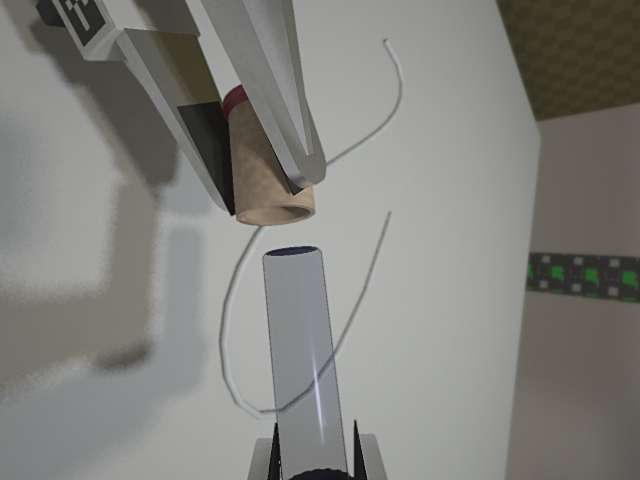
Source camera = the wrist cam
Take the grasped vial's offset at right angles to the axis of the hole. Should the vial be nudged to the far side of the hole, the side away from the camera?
Yes
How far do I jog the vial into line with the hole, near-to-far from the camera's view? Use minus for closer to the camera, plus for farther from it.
+4.8 mm
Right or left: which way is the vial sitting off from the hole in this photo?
right
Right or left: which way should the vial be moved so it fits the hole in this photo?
left
